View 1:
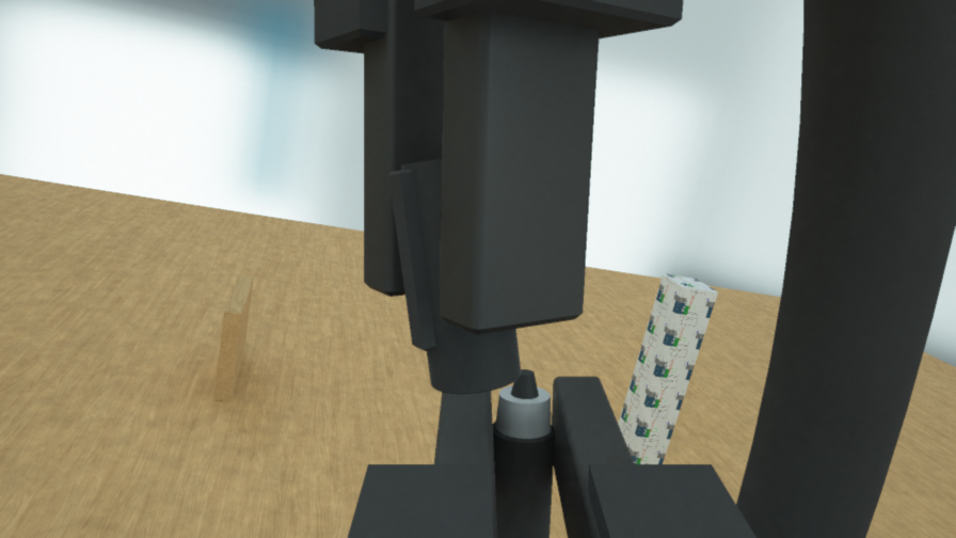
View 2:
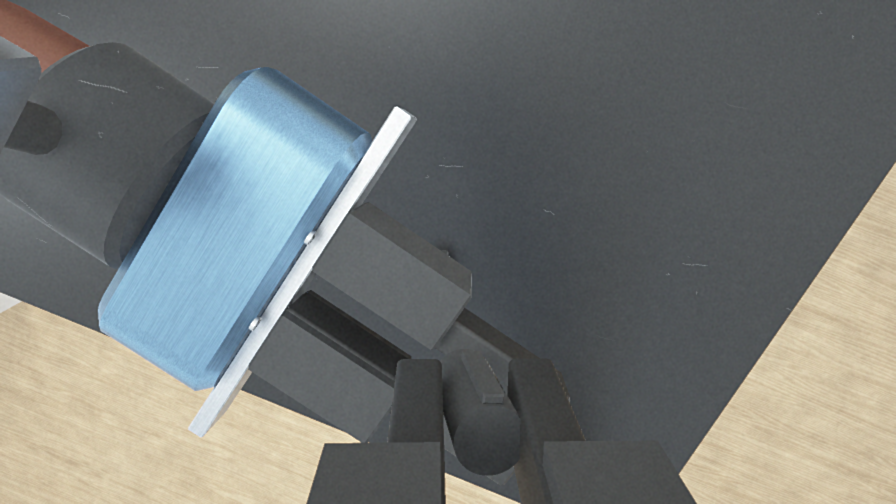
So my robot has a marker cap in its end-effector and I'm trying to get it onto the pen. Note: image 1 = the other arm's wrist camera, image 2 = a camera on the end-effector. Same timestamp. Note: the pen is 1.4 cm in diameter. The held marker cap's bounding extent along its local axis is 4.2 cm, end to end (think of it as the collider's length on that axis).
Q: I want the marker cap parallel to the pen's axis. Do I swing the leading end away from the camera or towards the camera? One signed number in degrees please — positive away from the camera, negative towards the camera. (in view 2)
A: -4.8
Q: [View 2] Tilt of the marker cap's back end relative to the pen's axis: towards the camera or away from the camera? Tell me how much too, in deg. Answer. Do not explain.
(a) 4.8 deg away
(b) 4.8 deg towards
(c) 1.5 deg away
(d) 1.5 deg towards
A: b
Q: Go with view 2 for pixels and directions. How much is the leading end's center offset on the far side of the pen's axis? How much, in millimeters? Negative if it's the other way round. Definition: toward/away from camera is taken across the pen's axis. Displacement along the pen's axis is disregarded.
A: -33.2
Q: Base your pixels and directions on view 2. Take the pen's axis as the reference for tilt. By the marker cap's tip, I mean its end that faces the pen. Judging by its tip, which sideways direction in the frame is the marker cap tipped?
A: Left
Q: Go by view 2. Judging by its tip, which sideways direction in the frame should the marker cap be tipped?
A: Right
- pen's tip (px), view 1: (525, 372)
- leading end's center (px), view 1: (476, 378)
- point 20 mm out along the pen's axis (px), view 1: (529, 292)
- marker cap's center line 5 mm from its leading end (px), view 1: (473, 353)
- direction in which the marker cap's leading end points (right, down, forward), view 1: [0.12, 0.98, 0.14]
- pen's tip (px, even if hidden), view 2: (526, 443)
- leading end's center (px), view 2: (462, 376)
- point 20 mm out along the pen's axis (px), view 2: (535, 481)
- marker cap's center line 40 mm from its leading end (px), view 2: (489, 437)
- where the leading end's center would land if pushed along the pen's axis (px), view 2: (461, 361)
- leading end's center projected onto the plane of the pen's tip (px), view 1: (474, 429)
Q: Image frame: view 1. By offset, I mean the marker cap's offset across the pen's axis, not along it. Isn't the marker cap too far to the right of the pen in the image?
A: No
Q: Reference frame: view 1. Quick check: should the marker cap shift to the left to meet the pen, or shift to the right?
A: It should shift to the right.
